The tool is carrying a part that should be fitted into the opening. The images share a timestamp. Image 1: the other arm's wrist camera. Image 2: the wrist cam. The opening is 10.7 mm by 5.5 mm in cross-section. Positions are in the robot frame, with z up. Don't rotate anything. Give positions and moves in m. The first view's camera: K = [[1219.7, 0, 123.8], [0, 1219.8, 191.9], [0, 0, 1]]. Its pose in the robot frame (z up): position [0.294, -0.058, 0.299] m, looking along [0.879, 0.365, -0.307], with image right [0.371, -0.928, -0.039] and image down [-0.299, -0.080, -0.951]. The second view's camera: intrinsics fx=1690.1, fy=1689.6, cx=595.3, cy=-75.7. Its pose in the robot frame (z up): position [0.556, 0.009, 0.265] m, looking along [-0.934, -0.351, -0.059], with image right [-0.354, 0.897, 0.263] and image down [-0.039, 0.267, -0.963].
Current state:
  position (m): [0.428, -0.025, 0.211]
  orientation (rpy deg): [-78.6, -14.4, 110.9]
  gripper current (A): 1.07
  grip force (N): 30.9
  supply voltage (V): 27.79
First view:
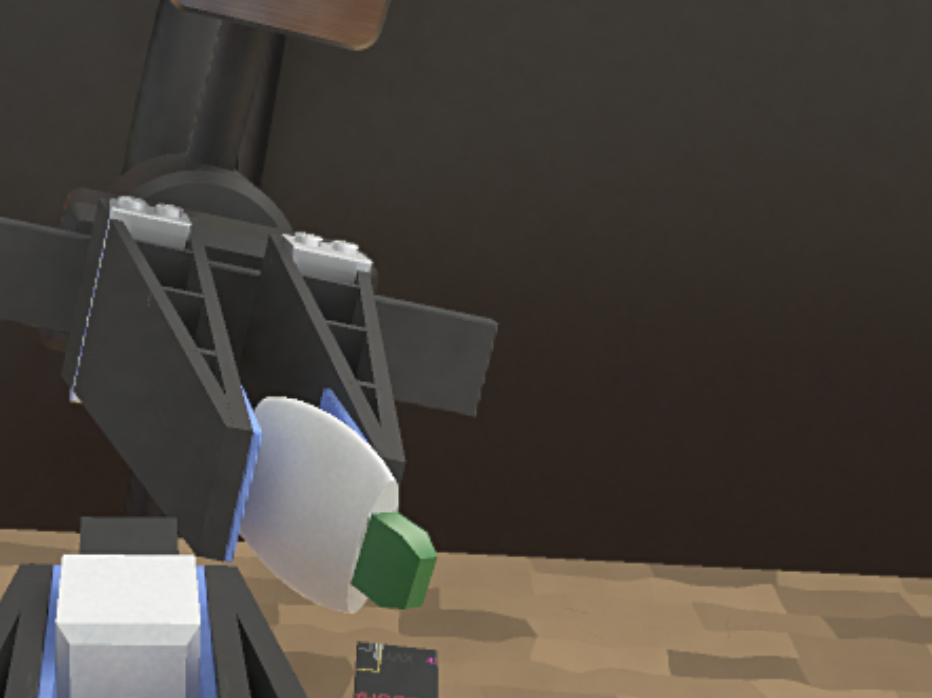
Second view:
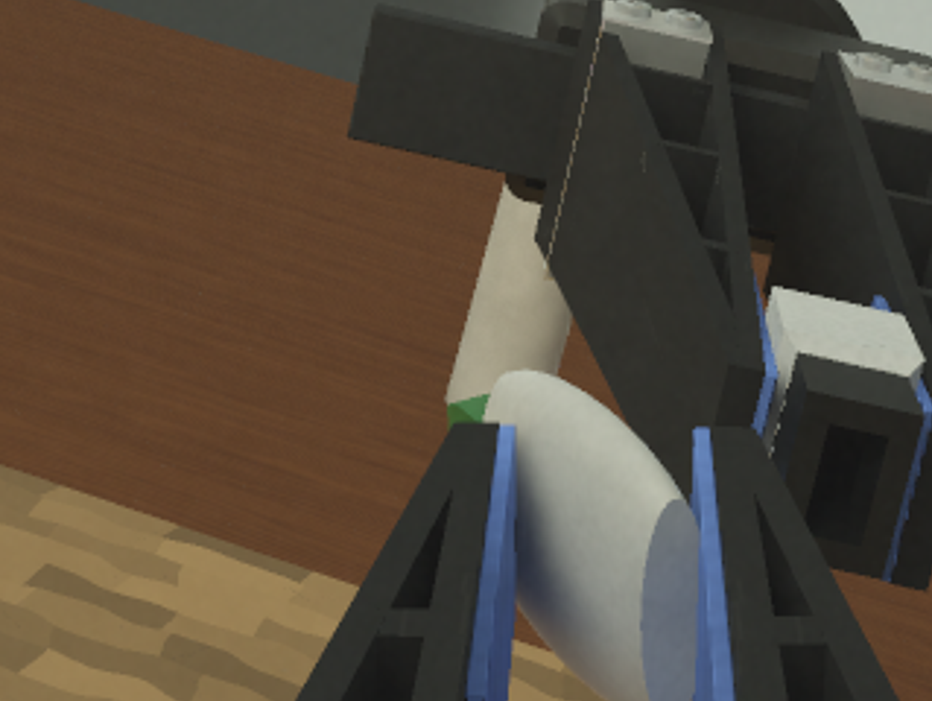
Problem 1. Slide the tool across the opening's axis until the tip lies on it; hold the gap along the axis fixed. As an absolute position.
[0.416, 0.007, 0.214]
